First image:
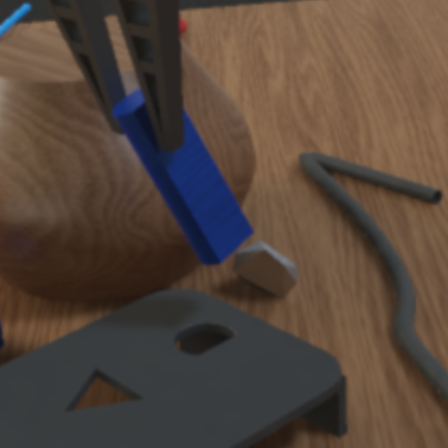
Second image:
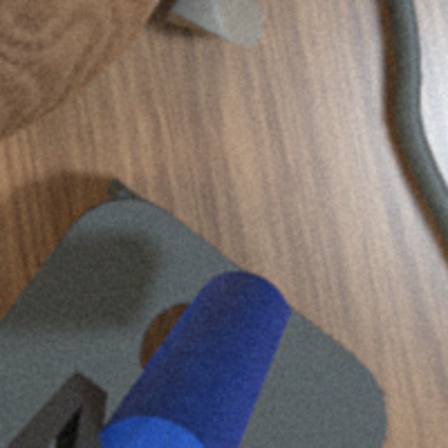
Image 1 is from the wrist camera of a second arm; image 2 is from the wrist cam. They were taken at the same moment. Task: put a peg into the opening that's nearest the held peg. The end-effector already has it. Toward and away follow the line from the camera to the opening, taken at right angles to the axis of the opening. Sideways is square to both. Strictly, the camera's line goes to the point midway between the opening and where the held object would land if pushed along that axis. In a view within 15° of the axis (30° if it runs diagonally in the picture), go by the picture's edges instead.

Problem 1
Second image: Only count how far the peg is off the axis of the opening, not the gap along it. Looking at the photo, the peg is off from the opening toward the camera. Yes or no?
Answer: Yes

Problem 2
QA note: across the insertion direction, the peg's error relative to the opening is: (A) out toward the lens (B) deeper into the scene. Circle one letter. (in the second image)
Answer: A
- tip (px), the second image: [242, 324]
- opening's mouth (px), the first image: [205, 338]
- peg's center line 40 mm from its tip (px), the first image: [154, 121]

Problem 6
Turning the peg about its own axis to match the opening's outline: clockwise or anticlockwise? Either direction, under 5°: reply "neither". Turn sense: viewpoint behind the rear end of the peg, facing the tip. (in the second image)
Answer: neither
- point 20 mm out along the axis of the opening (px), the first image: [199, 272]
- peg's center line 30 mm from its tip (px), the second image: [193, 417]
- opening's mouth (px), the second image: [186, 352]

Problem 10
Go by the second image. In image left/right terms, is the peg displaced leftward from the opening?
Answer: No

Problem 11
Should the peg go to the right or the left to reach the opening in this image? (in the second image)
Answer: The left
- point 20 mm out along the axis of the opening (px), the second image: [205, 395]
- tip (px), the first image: [227, 246]
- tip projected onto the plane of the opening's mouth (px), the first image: [231, 318]
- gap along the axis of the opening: 22.1 mm
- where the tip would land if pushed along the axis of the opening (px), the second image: [216, 287]
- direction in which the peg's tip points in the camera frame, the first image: [0.50, 0.79, 0.36]
